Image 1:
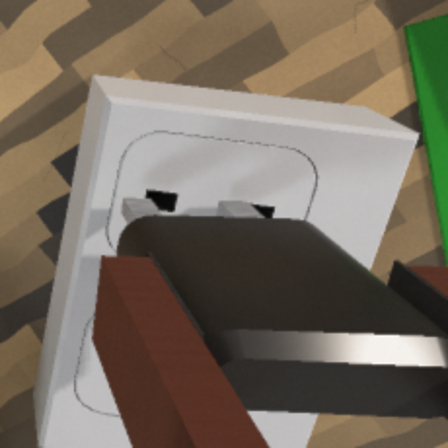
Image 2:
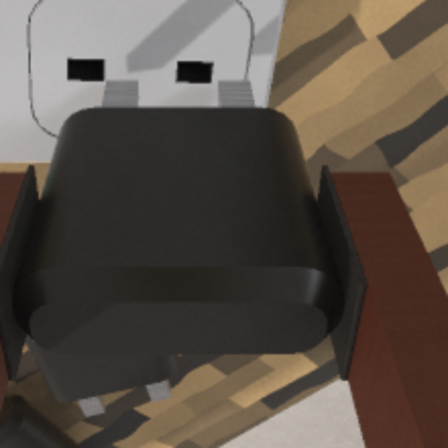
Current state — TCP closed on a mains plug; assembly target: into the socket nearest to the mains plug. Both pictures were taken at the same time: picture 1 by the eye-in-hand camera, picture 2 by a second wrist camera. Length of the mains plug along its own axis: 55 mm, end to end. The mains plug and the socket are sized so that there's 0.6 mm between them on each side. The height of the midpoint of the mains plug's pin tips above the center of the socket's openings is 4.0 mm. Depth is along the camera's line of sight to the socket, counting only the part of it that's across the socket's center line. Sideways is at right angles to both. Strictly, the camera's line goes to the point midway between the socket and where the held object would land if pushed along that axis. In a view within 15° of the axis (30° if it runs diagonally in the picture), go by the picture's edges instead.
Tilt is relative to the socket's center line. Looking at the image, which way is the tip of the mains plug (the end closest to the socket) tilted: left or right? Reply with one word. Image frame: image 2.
right
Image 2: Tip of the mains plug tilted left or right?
Right
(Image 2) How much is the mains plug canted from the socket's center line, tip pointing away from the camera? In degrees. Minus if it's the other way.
1
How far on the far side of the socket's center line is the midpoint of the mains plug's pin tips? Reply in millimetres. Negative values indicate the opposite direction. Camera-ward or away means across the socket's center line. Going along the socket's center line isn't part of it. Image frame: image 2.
2.6
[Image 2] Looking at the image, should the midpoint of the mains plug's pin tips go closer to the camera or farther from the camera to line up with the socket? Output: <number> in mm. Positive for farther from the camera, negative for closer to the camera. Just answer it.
-2.6
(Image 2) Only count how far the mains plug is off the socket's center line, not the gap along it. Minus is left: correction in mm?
-7.0 mm
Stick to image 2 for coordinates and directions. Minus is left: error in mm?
7.0 mm
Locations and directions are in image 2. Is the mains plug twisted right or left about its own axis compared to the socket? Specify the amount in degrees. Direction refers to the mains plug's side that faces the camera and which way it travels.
5° left
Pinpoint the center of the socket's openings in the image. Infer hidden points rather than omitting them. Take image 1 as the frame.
(207, 207)
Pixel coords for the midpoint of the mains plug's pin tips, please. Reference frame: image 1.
(182, 206)
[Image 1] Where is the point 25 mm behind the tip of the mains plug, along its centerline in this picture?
(235, 268)
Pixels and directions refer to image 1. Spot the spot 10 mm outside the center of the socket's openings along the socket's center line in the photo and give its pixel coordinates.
(223, 228)
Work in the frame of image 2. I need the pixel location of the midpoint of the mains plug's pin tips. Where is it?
(178, 87)
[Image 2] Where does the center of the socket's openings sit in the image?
(140, 71)
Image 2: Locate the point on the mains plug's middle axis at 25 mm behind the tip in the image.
(178, 168)
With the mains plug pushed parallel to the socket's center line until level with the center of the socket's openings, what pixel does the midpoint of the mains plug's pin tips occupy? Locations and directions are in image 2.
(176, 77)
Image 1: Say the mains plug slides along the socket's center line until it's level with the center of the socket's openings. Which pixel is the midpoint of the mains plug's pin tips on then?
(177, 198)
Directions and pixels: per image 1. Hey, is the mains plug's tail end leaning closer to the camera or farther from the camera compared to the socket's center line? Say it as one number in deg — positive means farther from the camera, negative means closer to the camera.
4
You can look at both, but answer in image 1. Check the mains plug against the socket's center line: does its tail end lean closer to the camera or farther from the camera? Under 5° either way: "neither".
neither
